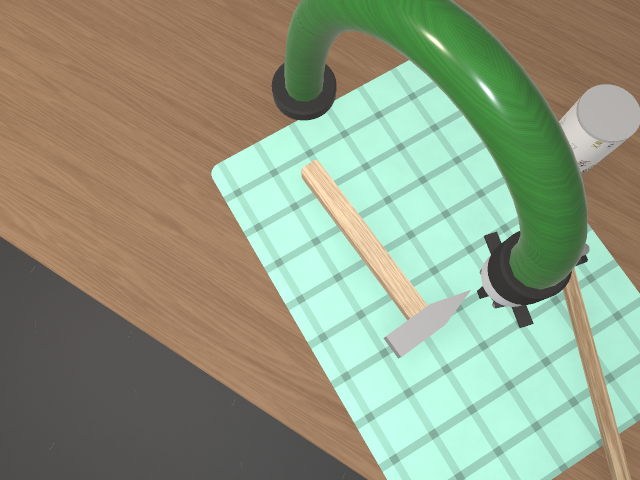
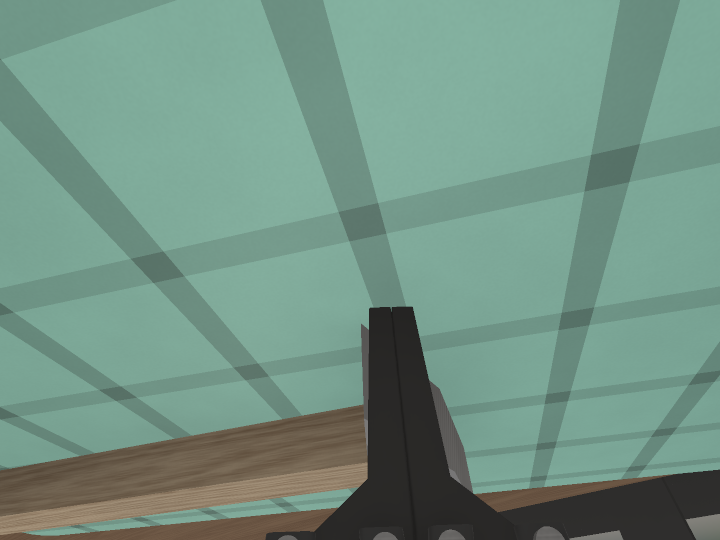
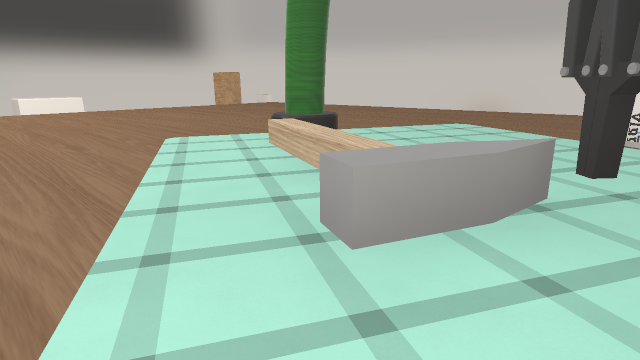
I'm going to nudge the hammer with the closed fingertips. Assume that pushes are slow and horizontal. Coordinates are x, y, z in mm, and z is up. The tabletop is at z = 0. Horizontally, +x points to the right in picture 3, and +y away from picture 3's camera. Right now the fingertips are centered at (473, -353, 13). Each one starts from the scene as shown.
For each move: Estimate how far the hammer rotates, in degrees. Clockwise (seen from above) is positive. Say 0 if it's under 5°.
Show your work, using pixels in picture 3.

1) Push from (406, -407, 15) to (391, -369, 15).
Center of mass: (414, 177)
Path: (516, 211) to (437, 183)
Looking along the push, its line passes 3 mm right of the center of mass.
That leaves almost no lever to turn it.
Answer: 0

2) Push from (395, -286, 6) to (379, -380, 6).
Center of mass: (414, 177)
Path: (406, 163) to (417, 209)
The line of the push goes through the center of mass.
The fingertip meets that side 58° from head-on, so it slides along it, and the force ends up right of the center of mass.
That turns it counterclockwise.
Answer: -14
